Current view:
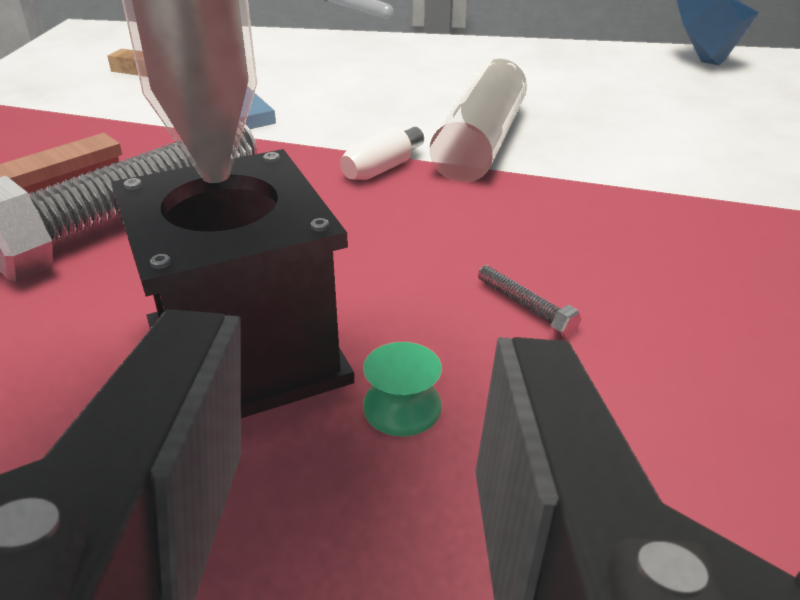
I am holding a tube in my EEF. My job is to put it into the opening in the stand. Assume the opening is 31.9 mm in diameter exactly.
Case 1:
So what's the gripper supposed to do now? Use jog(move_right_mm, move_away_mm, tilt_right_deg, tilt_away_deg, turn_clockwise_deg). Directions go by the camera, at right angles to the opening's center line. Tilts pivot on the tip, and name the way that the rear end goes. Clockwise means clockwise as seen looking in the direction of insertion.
jog(0.0, -0.1, 0, 0, 0)
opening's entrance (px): [219, 201]
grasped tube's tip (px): [215, 176]
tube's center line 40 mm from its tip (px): [190, 25]
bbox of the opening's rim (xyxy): [160, 174, 277, 231]
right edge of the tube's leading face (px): [228, 175]
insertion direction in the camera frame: [0.00, 0.80, 0.60]
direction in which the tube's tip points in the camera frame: [0.00, 0.80, 0.60]
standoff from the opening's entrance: 7.5 mm
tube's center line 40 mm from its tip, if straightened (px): [190, 24]
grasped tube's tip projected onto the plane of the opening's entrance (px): [219, 200]
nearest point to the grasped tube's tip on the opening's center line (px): [215, 176]
